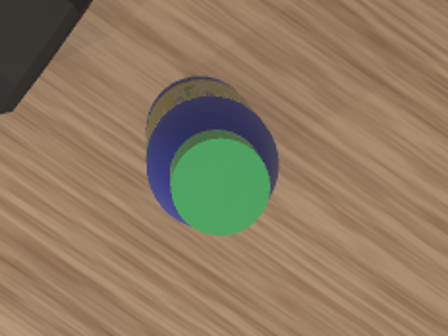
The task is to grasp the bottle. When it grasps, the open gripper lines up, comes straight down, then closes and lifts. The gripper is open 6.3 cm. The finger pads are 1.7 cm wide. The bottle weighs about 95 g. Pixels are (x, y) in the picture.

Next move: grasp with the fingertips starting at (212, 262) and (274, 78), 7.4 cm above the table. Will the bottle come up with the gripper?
Yes.
